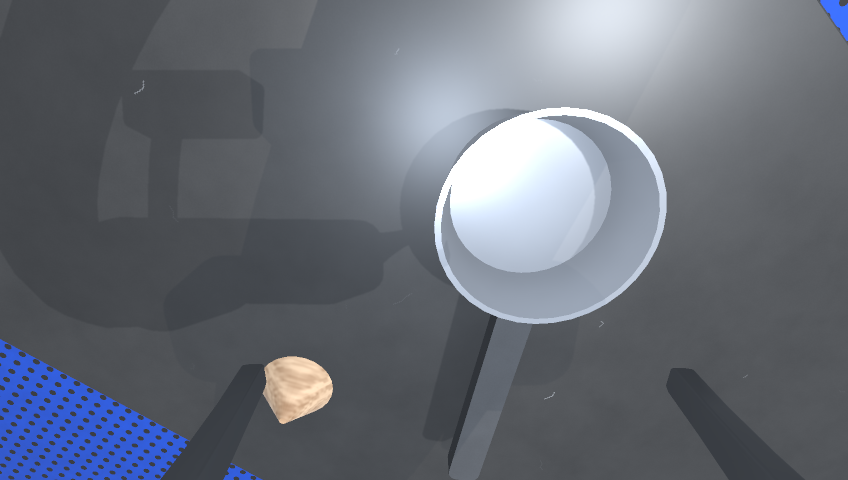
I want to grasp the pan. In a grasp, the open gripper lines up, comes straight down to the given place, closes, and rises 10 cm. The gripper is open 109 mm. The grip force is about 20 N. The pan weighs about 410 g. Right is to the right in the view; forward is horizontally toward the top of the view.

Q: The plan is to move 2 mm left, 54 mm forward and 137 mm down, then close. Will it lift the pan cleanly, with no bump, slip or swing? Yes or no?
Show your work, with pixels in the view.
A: Open fingertips: (336, 110) and (547, 113)
Their height above the table: 30 mm
Way in: a finger hits the pan at (566, 111).
Answer: No

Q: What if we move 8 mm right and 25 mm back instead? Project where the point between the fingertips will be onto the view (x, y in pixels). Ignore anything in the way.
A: (490, 443)

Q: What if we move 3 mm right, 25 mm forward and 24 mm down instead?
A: (472, 253)
